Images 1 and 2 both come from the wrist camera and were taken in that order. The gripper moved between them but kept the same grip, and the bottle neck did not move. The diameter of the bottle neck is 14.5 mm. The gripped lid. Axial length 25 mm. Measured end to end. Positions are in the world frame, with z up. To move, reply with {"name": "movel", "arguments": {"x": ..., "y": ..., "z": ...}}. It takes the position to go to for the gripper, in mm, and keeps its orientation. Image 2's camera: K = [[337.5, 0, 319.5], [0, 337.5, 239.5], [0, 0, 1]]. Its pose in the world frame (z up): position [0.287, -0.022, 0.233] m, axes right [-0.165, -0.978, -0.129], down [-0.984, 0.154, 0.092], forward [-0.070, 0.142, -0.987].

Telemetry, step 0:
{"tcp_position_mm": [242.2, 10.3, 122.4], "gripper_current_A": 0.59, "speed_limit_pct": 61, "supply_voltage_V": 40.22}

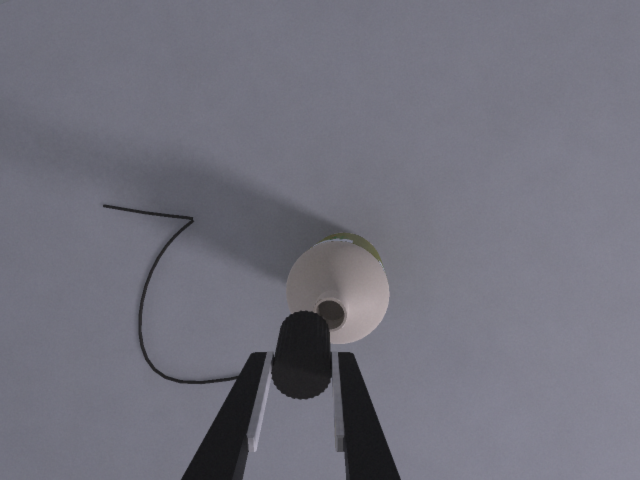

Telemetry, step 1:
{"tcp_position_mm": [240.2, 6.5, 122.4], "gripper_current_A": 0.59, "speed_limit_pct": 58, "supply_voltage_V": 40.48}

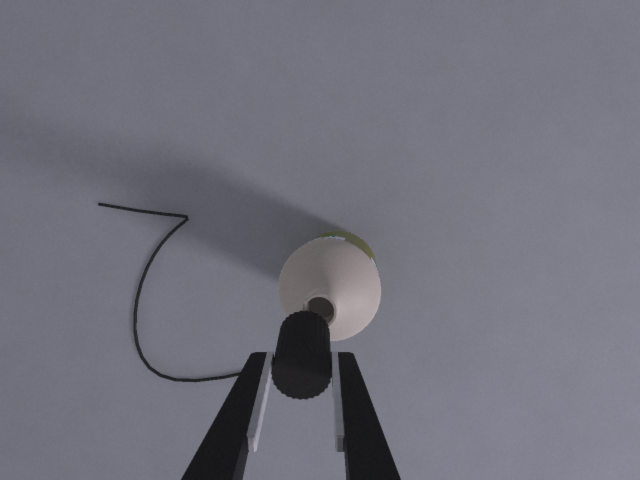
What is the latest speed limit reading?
58%

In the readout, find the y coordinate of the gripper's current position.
6.5 mm

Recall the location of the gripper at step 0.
[242.2, 10.3, 122.4]
